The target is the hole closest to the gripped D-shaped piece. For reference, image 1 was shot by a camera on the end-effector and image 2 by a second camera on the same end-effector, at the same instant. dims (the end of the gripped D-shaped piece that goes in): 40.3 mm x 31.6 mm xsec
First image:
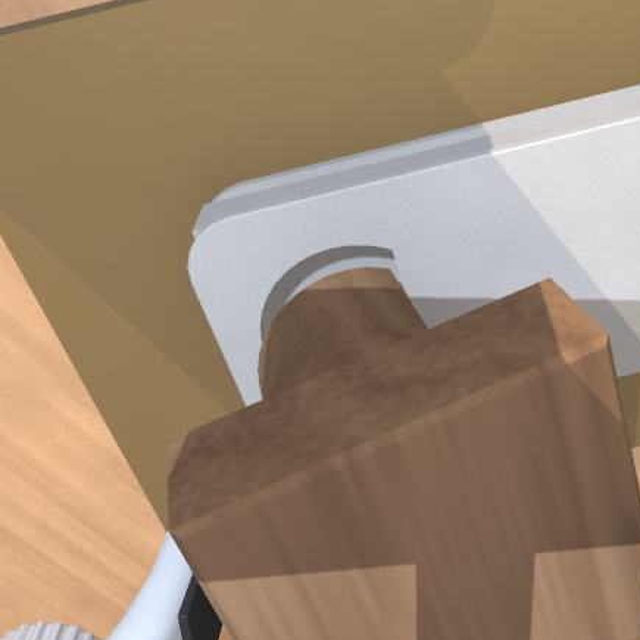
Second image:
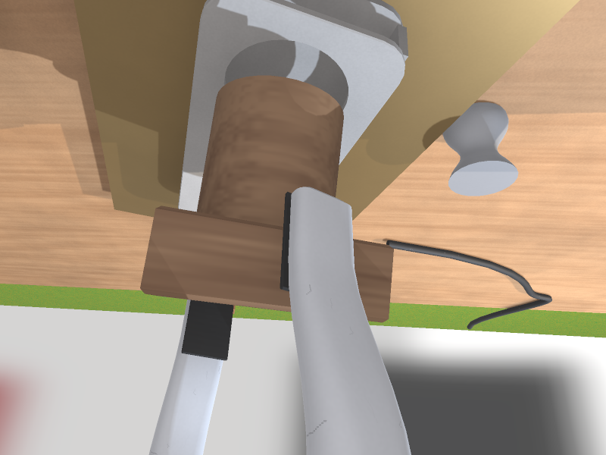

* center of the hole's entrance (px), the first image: (358,329)
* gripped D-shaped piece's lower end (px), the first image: (360,358)
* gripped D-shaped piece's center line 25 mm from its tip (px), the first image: (392,431)
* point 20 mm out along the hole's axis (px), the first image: (357,390)
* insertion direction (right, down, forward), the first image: [-0.11, -0.44, 0.89]
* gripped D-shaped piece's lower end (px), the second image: (280,112)
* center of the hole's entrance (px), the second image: (286,93)
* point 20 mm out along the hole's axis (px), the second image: (280,142)
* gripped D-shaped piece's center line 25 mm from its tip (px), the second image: (270,187)
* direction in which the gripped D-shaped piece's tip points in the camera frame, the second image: [0.12, -0.97, 0.19]
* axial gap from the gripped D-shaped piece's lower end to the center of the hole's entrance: 8.6 mm
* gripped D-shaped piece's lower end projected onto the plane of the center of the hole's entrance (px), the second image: (282,92)
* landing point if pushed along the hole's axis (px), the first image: (360,334)
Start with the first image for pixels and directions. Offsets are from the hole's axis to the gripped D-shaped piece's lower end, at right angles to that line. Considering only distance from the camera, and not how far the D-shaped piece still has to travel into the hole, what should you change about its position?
Move it closer to the camera
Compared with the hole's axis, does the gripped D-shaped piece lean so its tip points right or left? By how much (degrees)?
left, 13°
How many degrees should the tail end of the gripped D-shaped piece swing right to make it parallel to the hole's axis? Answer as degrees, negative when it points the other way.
-13
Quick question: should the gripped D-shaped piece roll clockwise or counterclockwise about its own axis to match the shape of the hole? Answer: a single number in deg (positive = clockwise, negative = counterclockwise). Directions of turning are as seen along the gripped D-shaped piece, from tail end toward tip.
+2
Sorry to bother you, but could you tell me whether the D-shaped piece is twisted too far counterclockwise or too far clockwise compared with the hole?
Counterclockwise
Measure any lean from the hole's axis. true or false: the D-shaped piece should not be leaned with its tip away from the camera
true
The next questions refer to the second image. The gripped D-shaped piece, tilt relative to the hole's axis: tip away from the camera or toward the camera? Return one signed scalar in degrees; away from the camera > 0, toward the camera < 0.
-14
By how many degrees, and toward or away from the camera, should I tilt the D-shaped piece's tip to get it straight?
14 degrees, away from the camera.
